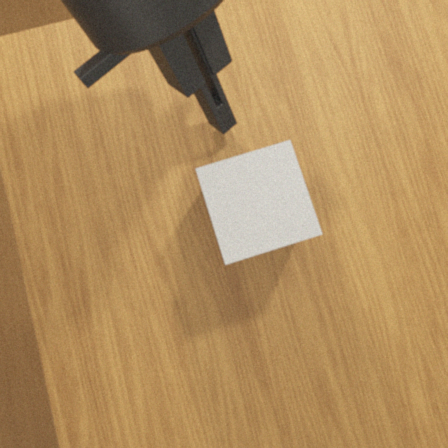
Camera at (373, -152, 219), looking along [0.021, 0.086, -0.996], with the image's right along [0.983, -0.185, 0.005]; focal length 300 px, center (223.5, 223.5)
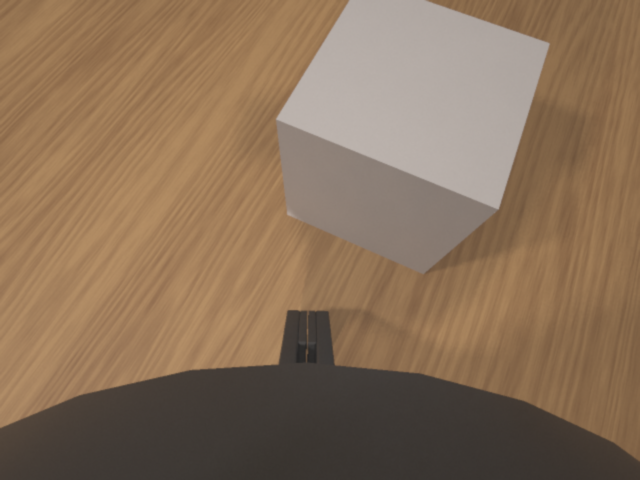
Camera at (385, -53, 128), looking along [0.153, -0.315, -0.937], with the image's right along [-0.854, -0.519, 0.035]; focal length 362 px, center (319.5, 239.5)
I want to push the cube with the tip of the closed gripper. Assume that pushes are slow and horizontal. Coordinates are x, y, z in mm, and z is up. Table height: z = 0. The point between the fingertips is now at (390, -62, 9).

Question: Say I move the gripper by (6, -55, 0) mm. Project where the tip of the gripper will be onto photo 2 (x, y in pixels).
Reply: (372, 198)

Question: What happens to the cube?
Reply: It slides along with almost no turn.
